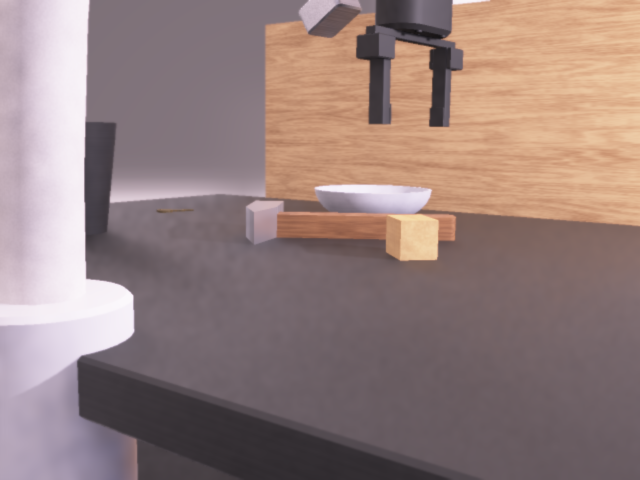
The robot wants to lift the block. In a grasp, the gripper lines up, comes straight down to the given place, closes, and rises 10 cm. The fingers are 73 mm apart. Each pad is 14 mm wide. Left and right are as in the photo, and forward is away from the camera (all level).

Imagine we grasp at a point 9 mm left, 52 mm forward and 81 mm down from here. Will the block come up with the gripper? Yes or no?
No
